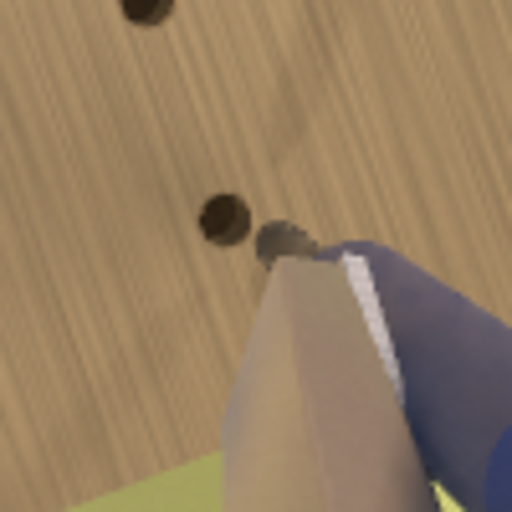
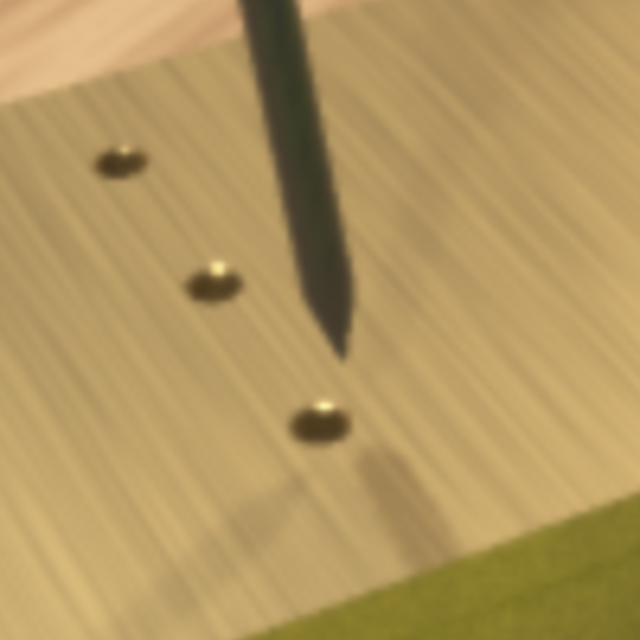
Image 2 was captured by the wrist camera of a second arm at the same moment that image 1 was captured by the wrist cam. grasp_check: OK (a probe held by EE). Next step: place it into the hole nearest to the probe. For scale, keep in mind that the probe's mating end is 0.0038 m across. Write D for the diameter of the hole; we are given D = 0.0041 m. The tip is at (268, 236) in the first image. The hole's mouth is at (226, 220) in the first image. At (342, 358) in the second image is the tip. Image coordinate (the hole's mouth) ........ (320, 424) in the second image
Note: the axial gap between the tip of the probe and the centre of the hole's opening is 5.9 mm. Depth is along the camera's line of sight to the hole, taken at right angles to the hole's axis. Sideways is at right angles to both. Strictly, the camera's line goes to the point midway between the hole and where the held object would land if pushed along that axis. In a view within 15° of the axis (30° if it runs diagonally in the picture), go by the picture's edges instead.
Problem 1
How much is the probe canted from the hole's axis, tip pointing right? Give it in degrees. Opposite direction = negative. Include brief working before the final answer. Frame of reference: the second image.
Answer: Tip at (342, 358)
20 mm back along its center line: (292, 115)
If it were straight, that would be at (330, 115)
The difference has a component of 38.6 px left
At about 15.41 px/mm, that's 38.6 / 15.41 = 2.5 mm
Its back end leans asin(2.5 / 20) = 7° that way, so its tip points right
So: 7
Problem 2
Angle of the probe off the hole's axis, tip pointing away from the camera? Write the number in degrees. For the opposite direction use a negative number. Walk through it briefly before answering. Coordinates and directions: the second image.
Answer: If it were straight, the probe would be seen about 52° from end-on
It's seen about 54° from end-on
Its back end leans 54 - 52 = 2° away from the camera, so its tip points toward the camera
So: -2
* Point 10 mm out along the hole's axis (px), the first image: (259, 239)
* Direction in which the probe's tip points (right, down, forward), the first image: [0.04, 0.01, 1.00]
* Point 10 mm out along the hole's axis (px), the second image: (313, 309)
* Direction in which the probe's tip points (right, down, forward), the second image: [0.14, 0.84, 0.52]
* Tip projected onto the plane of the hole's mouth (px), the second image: (346, 424)
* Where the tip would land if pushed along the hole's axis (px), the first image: (248, 225)
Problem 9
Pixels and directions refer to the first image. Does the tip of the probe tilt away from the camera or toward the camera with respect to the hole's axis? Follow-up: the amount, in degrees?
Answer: Away, 7°
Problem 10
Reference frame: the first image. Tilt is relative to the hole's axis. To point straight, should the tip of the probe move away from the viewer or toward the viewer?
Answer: toward
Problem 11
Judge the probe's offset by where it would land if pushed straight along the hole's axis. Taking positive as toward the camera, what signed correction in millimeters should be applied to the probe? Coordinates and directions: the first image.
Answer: +1.7 mm
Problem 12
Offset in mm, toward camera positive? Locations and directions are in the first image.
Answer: -1.7 mm
